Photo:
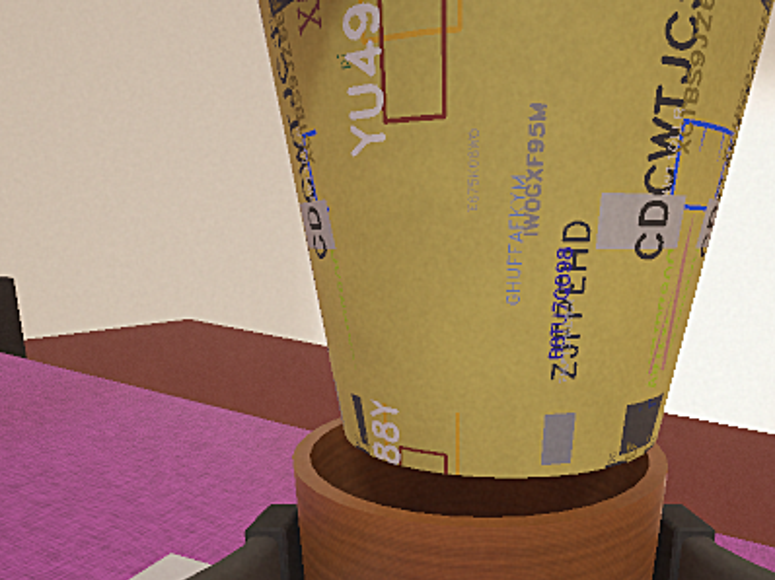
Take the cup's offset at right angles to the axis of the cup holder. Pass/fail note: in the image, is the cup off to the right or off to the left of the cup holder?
Off to the right
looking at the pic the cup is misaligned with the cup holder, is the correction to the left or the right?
to the left
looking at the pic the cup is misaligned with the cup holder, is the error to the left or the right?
to the right
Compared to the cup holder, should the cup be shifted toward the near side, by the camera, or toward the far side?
Toward the far side, 2 mm.
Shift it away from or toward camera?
Away
